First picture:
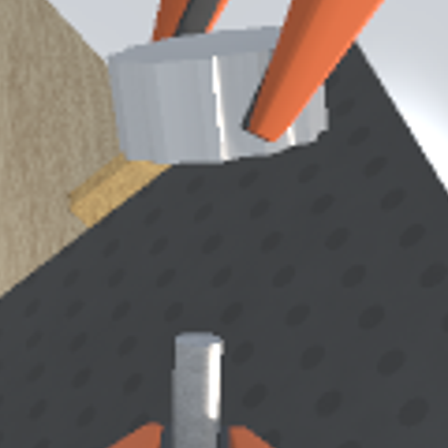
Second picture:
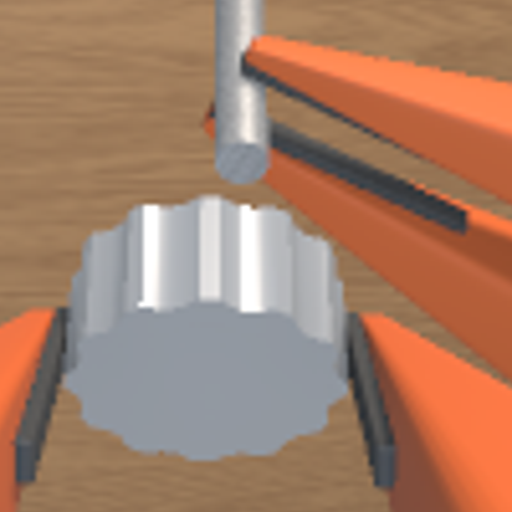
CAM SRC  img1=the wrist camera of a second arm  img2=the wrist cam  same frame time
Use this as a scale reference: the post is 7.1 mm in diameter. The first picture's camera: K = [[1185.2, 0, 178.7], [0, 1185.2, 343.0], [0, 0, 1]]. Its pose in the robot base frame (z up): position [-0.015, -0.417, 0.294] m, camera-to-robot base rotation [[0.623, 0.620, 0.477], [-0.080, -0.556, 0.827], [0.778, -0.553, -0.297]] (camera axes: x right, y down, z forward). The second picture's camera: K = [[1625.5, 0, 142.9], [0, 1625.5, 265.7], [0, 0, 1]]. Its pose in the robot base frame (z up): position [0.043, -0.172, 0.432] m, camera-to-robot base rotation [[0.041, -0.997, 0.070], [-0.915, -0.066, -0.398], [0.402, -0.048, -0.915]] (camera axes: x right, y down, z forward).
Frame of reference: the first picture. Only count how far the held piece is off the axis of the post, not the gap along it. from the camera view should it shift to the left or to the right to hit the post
to the left
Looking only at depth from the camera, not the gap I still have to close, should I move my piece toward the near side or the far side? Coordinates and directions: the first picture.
Toward the near side.
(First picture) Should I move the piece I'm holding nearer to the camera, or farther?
I should move it nearer.
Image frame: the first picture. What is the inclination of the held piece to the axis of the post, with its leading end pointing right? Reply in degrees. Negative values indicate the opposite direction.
9
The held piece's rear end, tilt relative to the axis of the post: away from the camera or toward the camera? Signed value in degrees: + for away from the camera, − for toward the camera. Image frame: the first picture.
-4
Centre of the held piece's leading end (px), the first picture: (223, 138)
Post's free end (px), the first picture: (198, 339)
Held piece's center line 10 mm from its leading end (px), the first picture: (215, 71)
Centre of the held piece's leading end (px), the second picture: (206, 285)
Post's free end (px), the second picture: (242, 162)
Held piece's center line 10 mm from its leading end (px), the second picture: (205, 356)
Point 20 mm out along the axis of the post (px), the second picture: (243, 263)
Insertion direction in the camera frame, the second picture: [0.04, -0.66, 0.75]
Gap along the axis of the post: 30 mm
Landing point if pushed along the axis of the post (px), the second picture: (208, 130)
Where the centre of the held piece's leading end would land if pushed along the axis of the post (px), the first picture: (215, 328)
